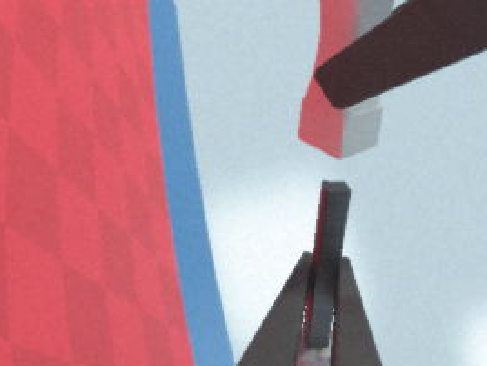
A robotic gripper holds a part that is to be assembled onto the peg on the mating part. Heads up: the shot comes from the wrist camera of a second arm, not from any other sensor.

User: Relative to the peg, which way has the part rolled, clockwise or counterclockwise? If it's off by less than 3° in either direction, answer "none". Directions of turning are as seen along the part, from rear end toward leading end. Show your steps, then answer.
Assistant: Across its leading end, its midline runs from (316, 132) to (360, 153)
Matched to the peg, that would run from (330, 130) to (344, 155)
So it's rolled about 34° counterclockwise
Answer: Counterclockwise
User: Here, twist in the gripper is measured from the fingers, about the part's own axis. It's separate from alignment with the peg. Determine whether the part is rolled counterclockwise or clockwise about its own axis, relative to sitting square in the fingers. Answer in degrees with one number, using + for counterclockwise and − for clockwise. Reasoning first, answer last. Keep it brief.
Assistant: Across its leading end, its midline runs from (316, 132) to (360, 153)
Square in the fingers, that would run from (309, 136) to (366, 148)
So it's rolled about 27° clockwise
Answer: -27
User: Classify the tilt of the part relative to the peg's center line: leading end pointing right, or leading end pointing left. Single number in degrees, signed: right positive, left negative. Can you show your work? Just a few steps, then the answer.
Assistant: Leading end at (337, 142)
20 mm back along its center line: (349, 49)
If it were straight, that would be at (350, 48)
The difference has a component of 0.4 px left
At about 5.07 px/mm, that's 0.4 / 5.07 = 0.1 mm
Its rear end leans asin(0.1 / 20) = 0° that way
Answer: 0
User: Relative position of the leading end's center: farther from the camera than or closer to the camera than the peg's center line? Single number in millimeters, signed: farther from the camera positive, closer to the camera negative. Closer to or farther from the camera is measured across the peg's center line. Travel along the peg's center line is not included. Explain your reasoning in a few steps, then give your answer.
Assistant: Leading end at (337, 142), peg at (336, 186)
Gap along the axis ≈ 12.3 mm
Pushed straight on, it lands at (330, 195)
Its miss has a component of 10.4 px closer to the camera
Scale that way ≈ 1.9 px/mm
Offset = 10.4 / 1.9 = 5.5 mm
Answer: -5.5
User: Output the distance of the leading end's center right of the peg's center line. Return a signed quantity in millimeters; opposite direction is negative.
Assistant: -1.0
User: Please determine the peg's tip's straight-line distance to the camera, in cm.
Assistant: 13.3 cm
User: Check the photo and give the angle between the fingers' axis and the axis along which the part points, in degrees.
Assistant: 50
